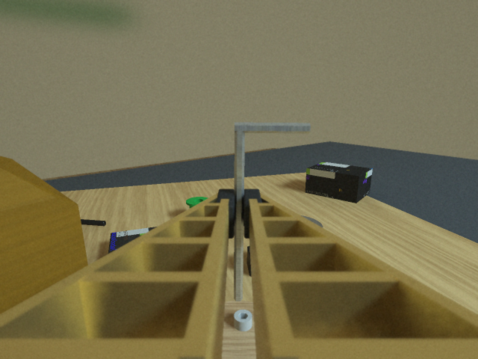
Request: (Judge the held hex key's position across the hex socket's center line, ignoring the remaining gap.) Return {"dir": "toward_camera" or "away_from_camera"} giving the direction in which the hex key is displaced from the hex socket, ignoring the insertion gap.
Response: {"dir": "away_from_camera"}
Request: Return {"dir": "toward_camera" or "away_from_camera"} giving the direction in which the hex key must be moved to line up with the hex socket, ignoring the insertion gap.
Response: {"dir": "toward_camera"}
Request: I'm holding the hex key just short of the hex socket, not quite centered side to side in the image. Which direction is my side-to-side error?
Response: Leftward.
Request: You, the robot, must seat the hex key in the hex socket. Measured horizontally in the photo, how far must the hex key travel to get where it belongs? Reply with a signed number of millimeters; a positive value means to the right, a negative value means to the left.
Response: +2.3 mm
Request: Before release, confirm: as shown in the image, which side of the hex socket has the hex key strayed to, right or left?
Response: Left
